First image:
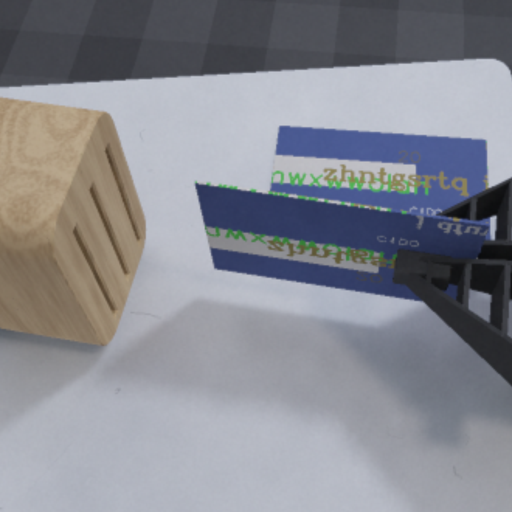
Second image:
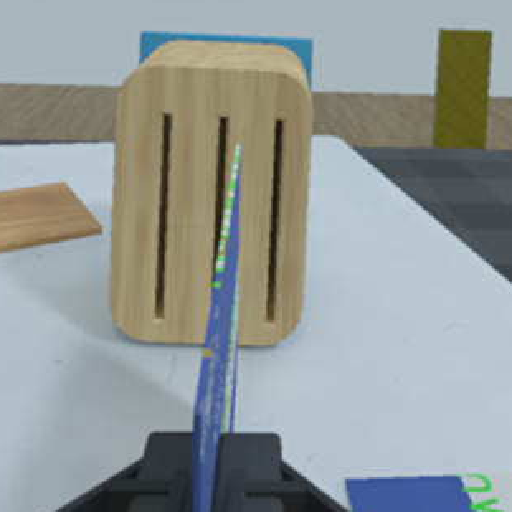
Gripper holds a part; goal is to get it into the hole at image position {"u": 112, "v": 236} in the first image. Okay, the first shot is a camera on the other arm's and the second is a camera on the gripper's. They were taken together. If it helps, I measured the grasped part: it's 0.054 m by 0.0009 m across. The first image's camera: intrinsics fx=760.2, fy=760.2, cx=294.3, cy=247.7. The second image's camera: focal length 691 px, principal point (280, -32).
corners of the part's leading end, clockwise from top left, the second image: (236, 150), (240, 150), (237, 376), (232, 376)

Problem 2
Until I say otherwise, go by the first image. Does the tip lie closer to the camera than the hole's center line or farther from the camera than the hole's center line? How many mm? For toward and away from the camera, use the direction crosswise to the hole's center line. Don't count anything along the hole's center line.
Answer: 1 mm farther
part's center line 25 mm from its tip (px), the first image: (281, 240)
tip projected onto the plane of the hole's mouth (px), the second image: (242, 210)
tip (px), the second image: (236, 264)
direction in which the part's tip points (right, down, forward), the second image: [-0.01, -0.04, 1.00]
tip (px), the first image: (205, 228)
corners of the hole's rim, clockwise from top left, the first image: (93, 183), (129, 274), (127, 279), (90, 190)
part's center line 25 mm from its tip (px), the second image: (230, 327)

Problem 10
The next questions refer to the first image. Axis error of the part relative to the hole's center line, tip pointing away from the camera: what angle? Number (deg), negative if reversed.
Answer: 0.0
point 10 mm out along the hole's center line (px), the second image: (215, 237)
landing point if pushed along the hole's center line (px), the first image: (115, 215)

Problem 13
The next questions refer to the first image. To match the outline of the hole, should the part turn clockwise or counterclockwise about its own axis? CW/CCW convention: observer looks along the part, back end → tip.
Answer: clockwise
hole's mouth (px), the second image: (218, 220)
